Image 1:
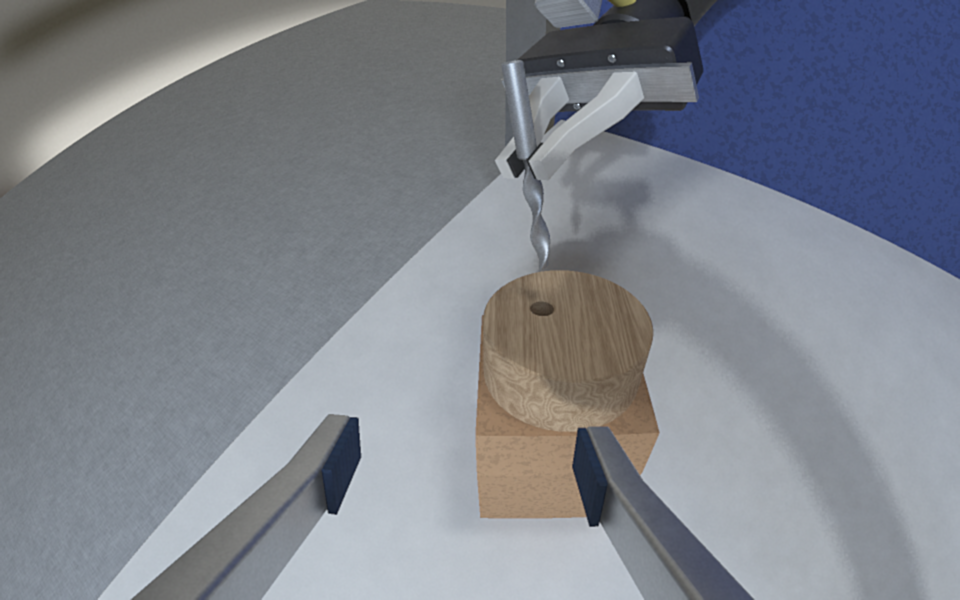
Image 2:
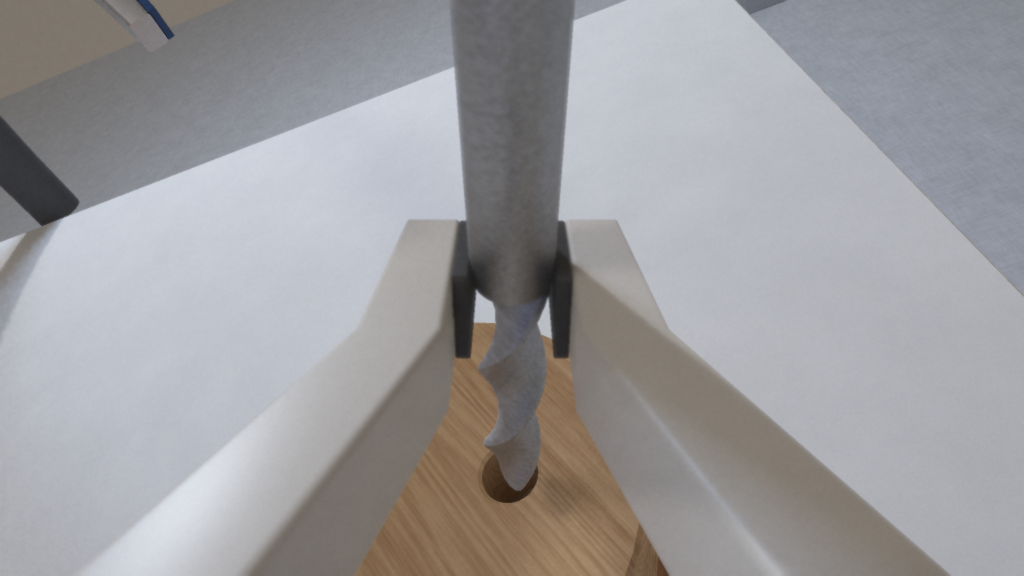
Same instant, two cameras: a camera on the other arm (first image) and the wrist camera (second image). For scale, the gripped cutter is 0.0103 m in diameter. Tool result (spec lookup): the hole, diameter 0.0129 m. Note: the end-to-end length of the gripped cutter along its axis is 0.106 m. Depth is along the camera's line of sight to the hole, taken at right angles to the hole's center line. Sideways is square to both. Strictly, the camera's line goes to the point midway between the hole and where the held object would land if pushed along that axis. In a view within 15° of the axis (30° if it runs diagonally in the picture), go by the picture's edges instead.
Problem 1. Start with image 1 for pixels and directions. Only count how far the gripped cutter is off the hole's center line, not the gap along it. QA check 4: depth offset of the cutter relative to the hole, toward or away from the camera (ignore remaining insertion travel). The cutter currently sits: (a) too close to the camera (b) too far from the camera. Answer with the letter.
b
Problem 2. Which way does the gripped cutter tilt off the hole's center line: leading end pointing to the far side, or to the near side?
near side
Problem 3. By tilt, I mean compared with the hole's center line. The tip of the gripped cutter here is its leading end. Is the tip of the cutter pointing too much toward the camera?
Yes
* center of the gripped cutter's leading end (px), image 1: (544, 265)
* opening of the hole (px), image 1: (542, 307)
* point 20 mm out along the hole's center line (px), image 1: (544, 277)
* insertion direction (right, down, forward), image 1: [0.01, 0.80, 0.60]
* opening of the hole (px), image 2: (509, 473)
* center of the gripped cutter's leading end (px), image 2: (512, 465)
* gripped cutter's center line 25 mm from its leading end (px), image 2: (512, 403)
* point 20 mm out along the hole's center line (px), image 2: (485, 434)
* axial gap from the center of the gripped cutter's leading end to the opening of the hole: 21.0 mm
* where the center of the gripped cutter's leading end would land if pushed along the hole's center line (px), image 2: (534, 504)
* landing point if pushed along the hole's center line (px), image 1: (541, 297)
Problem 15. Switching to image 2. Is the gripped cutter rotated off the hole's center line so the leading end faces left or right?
left
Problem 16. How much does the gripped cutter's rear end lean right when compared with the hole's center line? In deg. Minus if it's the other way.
11
